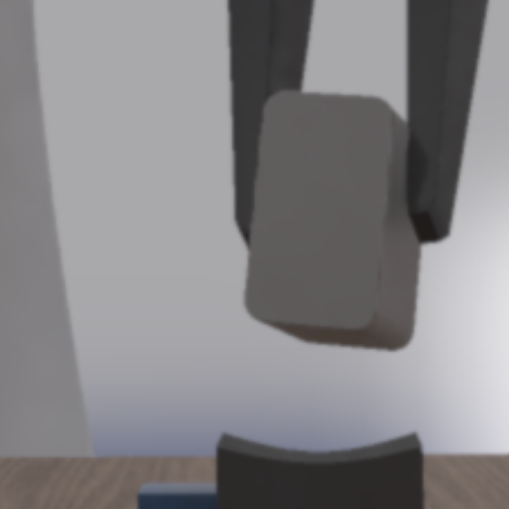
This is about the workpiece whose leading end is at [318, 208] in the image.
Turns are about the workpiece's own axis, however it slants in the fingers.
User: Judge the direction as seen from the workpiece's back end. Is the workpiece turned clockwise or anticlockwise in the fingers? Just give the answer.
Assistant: Anticlockwise
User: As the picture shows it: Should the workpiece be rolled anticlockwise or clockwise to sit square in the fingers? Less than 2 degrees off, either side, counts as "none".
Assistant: Anticlockwise
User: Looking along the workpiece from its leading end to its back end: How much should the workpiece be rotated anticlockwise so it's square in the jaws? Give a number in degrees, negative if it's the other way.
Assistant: 11
